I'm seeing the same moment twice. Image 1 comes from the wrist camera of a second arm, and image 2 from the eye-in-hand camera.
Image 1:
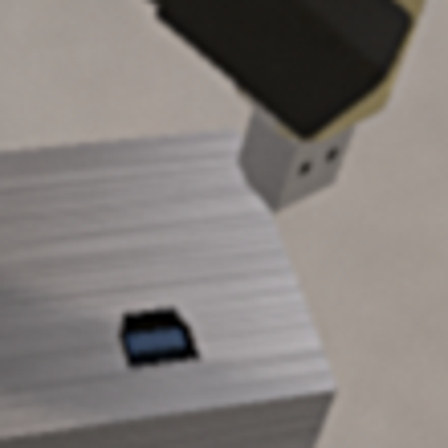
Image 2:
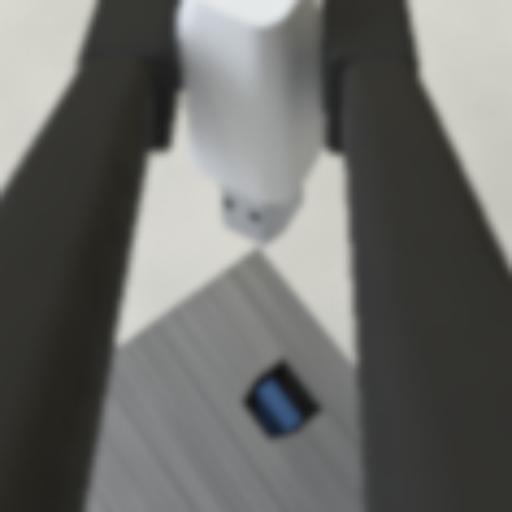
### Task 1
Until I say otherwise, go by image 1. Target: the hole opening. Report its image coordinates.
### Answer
(156,336)
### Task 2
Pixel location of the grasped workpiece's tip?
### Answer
(280,175)
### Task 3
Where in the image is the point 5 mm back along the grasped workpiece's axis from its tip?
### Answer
(292,141)
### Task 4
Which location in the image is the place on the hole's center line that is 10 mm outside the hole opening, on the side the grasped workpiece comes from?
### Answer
(168,282)
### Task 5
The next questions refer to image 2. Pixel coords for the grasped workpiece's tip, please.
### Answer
(259,213)
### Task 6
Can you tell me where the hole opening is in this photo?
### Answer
(279,402)
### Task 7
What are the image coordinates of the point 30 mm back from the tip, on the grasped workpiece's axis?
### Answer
(251,49)
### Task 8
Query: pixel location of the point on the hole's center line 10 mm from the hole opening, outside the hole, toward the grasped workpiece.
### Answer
(278,364)
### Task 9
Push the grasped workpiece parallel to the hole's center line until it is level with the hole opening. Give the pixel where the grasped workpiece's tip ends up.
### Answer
(263,335)
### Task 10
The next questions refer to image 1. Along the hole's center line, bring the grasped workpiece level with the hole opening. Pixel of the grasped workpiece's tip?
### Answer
(232,351)
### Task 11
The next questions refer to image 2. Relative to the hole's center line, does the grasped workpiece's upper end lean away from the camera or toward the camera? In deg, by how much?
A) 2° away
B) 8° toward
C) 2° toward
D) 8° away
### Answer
A
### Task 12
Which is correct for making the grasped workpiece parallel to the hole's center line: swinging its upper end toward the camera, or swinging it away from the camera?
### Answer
toward
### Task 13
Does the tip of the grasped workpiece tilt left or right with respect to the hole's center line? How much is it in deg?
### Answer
0°
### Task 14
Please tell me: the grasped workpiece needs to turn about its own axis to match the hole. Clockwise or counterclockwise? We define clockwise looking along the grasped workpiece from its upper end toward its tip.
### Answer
clockwise
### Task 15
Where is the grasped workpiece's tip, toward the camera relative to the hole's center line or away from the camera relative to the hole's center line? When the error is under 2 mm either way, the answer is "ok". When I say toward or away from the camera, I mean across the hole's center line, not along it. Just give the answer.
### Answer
away
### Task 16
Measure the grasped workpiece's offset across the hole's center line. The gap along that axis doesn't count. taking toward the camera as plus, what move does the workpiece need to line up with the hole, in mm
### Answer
+9 mm
